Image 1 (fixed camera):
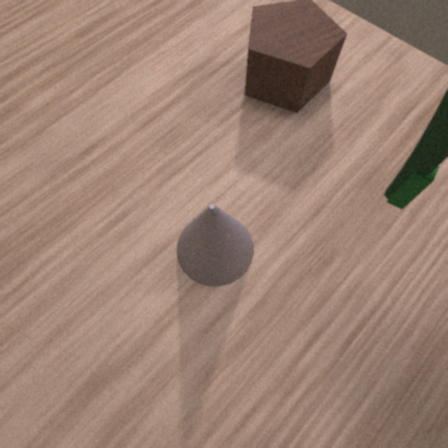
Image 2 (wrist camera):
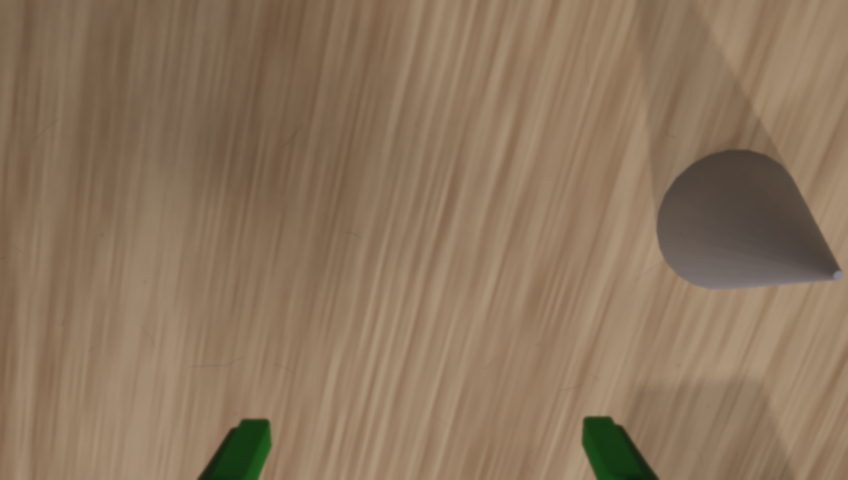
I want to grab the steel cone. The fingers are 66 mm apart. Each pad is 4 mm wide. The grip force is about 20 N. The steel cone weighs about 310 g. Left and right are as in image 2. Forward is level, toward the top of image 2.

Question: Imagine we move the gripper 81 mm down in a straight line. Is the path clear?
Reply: Yes
